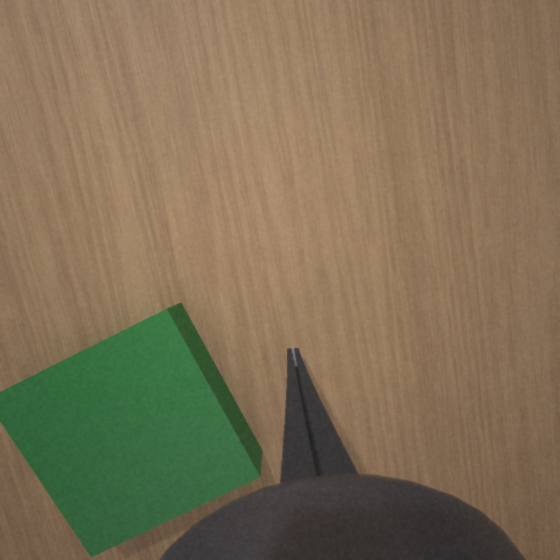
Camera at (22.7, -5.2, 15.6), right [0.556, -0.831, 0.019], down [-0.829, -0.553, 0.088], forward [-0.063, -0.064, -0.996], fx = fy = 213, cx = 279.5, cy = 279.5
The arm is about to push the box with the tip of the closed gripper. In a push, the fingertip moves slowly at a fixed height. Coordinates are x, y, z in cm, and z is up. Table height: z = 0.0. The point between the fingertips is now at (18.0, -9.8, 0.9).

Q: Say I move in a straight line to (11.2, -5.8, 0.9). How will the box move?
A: It slides along with almost no turn.
